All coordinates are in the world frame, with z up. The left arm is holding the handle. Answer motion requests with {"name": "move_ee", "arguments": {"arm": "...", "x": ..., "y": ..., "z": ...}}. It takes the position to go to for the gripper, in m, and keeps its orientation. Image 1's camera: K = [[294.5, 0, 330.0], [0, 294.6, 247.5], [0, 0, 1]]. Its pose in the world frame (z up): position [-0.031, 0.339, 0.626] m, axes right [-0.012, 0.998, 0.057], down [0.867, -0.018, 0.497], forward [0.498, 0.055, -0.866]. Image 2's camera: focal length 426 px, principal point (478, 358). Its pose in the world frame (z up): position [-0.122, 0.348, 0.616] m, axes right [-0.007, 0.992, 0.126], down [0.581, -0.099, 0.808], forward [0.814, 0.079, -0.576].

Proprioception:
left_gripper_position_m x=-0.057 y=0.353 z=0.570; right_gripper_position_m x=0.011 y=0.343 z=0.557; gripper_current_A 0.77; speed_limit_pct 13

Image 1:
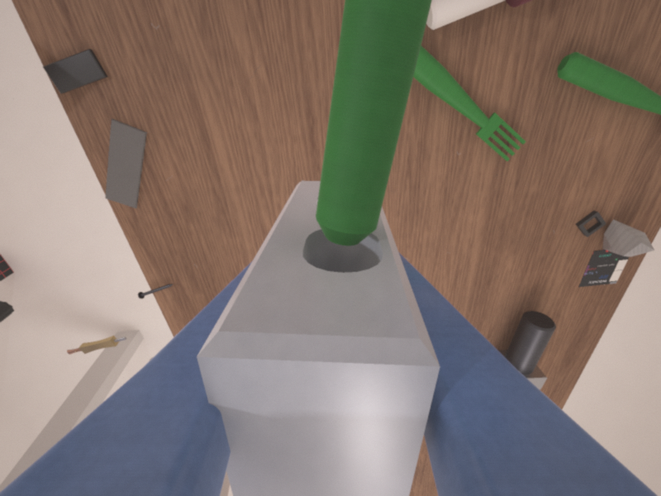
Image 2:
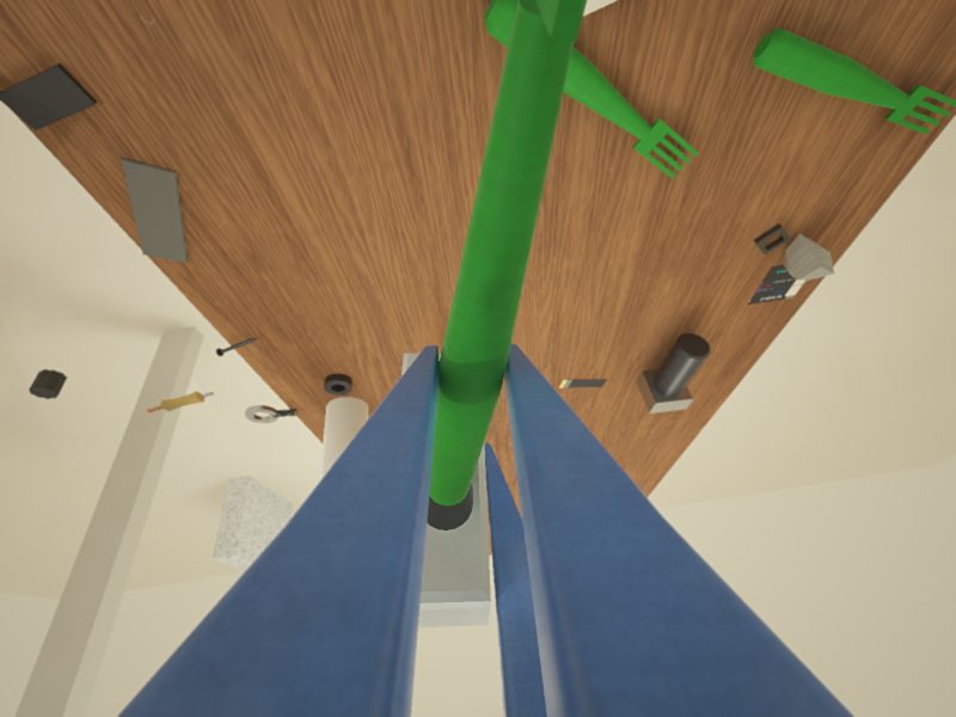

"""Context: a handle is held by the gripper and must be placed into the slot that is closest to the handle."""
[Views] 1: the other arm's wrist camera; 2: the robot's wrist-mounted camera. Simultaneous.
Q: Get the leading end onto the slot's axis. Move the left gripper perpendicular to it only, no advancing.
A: {"name": "move_ee", "arguments": {"arm": "left", "x": -0.057, "y": 0.353, "z": 0.573}}
